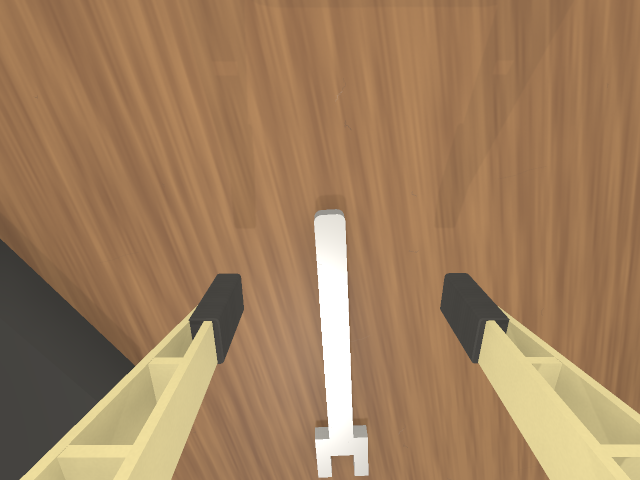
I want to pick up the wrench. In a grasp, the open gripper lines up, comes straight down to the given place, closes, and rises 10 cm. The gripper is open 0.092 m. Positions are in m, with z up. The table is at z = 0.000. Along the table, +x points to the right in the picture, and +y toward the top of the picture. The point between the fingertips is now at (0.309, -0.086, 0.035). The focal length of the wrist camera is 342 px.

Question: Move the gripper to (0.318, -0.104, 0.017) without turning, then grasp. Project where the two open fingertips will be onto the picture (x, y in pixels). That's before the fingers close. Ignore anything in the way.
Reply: (268, 306) and (442, 305)

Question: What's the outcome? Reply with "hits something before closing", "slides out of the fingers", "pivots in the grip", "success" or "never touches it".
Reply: never touches it
